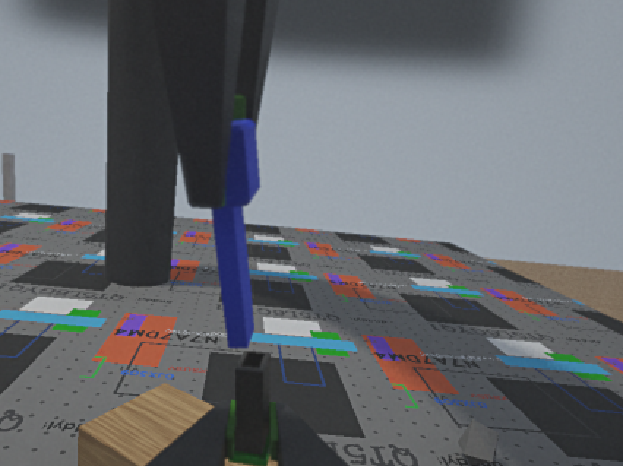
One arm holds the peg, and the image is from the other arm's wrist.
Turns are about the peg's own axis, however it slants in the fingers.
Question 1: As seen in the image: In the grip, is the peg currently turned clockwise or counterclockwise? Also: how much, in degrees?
0 degrees
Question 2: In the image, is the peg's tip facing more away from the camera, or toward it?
away
